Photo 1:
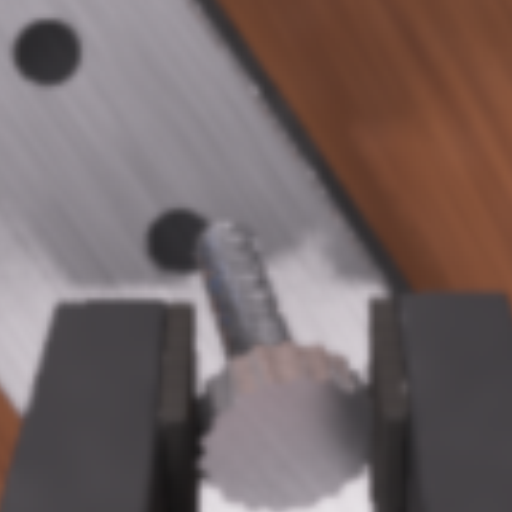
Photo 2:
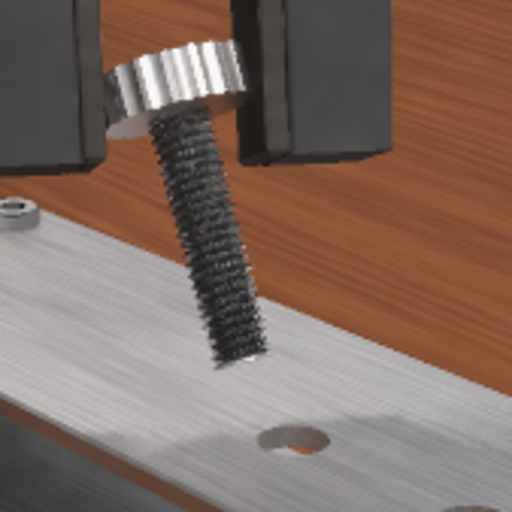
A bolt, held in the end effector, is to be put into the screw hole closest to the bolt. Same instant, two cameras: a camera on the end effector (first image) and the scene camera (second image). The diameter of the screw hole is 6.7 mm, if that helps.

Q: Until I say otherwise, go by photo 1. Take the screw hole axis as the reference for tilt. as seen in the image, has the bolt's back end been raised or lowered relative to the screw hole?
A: it's been lowered.

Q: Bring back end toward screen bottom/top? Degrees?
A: Toward screen top, 27°

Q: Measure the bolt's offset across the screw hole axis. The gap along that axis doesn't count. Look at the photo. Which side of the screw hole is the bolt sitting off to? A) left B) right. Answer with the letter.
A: B

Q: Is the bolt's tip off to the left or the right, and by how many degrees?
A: The left, 12°
